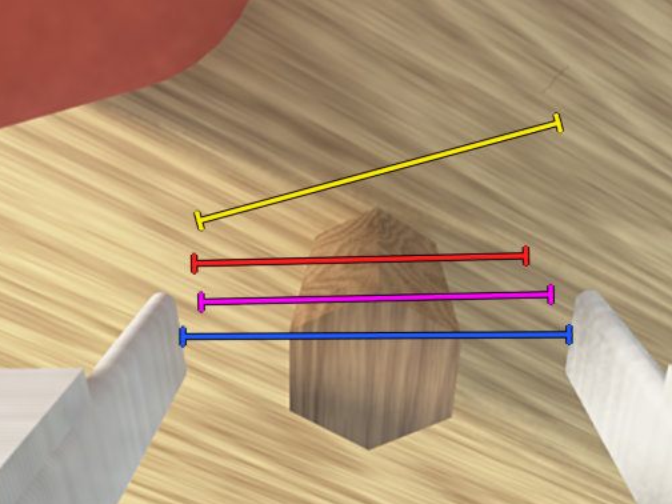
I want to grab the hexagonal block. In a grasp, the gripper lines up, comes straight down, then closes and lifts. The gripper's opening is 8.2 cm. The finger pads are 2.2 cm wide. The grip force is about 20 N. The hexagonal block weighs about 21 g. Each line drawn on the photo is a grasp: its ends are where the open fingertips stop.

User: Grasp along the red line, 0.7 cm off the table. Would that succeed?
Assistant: Yes.
